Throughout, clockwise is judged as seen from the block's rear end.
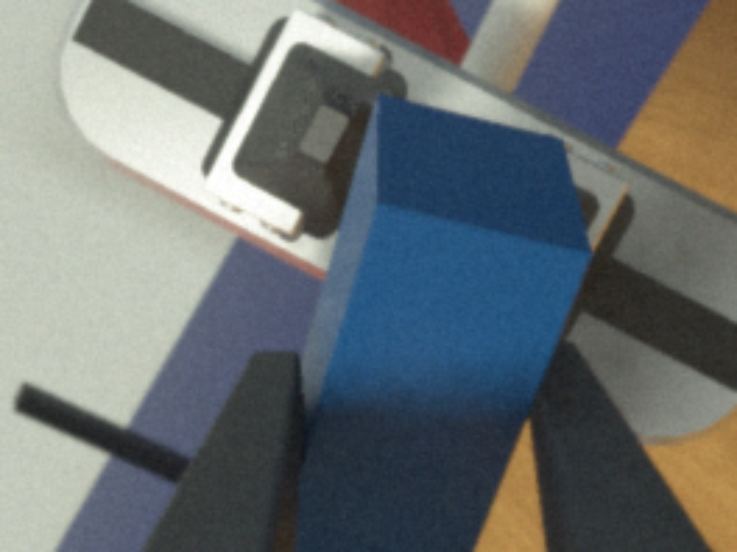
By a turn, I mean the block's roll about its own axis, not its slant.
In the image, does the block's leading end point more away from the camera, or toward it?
away
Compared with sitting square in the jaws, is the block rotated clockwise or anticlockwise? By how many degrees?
clockwise, 17 degrees
